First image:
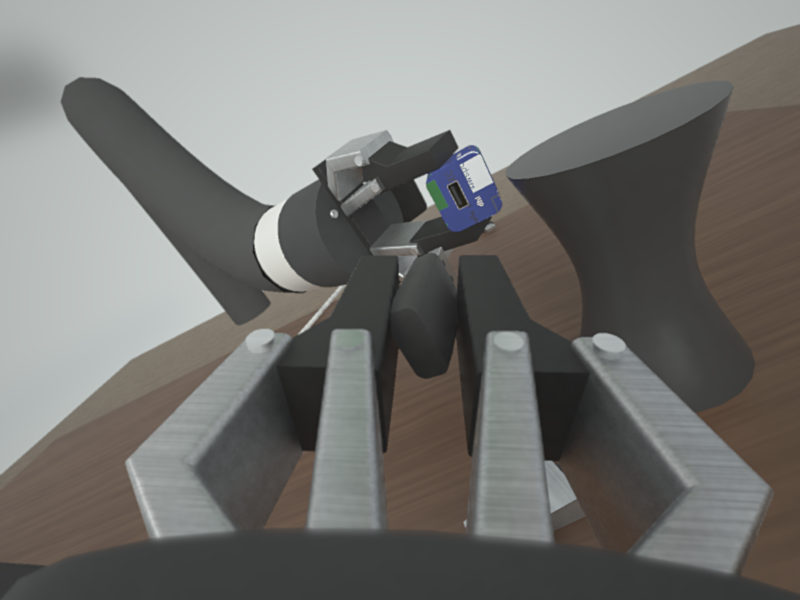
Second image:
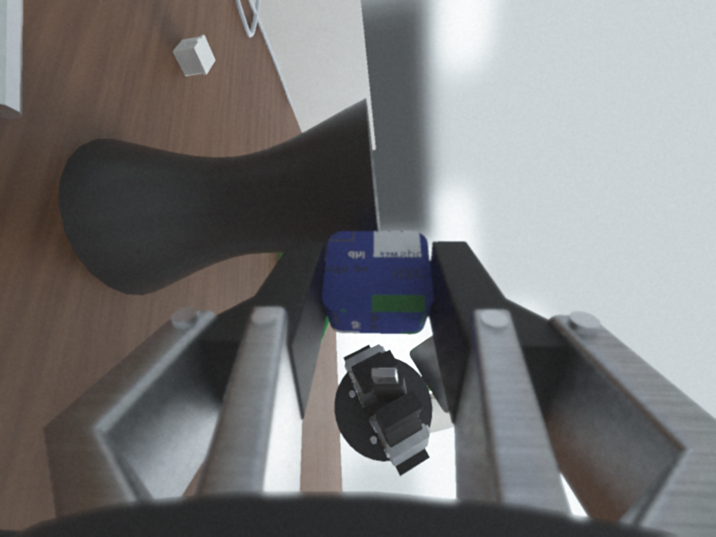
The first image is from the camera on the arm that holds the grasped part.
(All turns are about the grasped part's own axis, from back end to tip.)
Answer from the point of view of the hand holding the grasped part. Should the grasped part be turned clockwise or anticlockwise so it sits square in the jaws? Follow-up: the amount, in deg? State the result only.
clockwise, 28°
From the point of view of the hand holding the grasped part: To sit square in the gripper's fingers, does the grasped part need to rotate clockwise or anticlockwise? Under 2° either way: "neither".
clockwise
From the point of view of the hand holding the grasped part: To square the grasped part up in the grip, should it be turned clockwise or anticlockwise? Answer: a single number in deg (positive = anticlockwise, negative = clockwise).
-28
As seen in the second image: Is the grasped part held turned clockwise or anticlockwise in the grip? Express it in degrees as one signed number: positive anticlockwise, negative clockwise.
-28
